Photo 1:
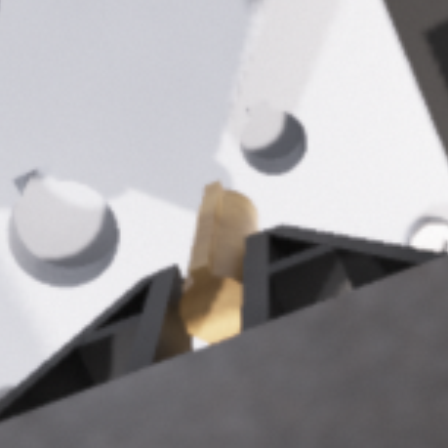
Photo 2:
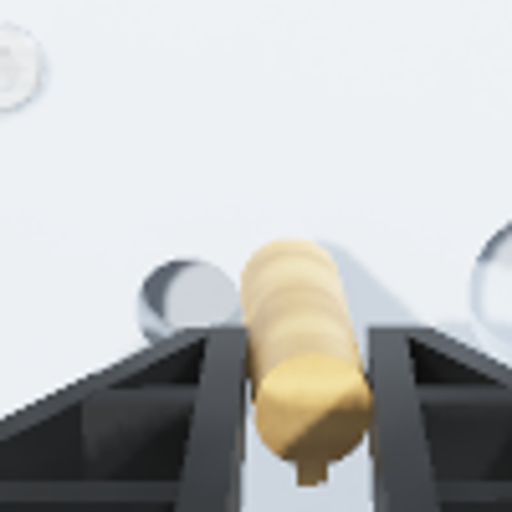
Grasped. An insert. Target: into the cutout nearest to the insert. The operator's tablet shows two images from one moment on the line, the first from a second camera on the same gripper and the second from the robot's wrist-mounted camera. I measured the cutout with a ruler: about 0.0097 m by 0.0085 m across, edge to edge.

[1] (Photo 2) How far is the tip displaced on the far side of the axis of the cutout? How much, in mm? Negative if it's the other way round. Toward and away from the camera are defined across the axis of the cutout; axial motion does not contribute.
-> -5.3
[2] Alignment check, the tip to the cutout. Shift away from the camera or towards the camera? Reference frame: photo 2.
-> Away
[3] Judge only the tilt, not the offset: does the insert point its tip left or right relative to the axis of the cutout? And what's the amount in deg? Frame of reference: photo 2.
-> Left, 3°
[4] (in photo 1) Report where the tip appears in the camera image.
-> (227, 219)
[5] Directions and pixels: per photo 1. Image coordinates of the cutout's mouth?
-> (273, 143)
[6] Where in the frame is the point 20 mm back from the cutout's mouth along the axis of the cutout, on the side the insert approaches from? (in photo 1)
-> (282, 189)
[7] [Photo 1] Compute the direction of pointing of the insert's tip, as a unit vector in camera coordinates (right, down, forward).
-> [0.06, -0.36, 0.93]
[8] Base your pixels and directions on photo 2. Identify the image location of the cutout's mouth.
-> (188, 309)
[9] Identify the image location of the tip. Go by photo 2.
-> (290, 285)
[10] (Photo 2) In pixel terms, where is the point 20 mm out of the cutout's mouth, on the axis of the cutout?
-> (173, 393)
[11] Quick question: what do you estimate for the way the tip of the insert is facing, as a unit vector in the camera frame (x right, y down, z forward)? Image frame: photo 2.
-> [-0.05, -0.31, 0.95]
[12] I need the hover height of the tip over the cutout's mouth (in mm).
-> 8.5 mm
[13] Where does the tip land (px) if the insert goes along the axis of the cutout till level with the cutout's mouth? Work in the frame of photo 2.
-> (290, 255)
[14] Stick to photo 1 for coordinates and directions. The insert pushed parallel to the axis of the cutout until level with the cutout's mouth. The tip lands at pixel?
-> (226, 198)
